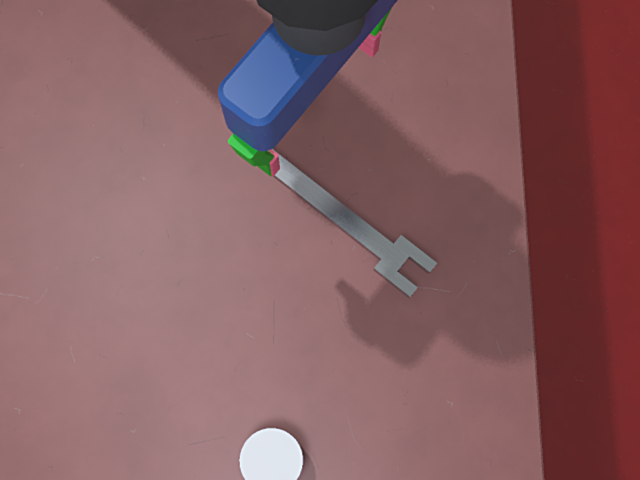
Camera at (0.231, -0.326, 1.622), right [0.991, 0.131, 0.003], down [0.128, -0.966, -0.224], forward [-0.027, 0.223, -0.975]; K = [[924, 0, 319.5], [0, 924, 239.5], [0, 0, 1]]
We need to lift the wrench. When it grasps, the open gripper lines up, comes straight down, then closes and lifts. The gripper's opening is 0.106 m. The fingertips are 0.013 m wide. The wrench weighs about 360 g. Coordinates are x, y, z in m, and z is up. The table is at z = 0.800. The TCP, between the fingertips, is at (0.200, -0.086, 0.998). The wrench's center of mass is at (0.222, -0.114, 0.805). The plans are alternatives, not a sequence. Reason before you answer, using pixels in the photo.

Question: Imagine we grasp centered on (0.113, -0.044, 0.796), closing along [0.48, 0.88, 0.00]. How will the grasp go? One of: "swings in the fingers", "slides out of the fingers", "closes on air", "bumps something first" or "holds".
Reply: Open fingertips: (197, 174) and (266, 89)
Their height above the table: -0.004 m
Way in: a finger hits the table at (186, 175).
Answer: bumps something first

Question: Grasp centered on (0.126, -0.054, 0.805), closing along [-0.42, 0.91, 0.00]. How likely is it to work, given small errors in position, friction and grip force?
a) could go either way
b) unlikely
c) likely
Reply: Open fingertips: (228, 88) and (259, 191)
Their height above the table: 0.005 m
Way in: clear.
The fingers overlap it by 0.006 m from their tips.
They meet a corner or a slope.
That's too steep for friction to hold.
Answer: b

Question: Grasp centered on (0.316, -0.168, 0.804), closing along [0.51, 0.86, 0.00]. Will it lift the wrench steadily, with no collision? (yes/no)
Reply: Open fingertips: (398, 332) and (468, 241)
Their height above the table: 0.004 m
Way in: clear.
Between the pads: nothing. They close 0.004 m to the side of it.
Answer: no

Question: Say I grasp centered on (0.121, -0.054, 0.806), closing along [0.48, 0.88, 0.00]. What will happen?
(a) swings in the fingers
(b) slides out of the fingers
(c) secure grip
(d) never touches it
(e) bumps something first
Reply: Open fingertips: (203, 183) and (272, 96)
Their height above the table: 0.006 m
Way in: clear.
The fingers overlap it by 0.005 m from their tips.
Width at the pads: 0.017 m
Once gripped, the pads press on it head-on.
Weight: about 360 g
Center of mass: (338, 214), 0.115 m horizontally from the middle of where it's gripped
That's more twist than the pads can resist.
Answer: a
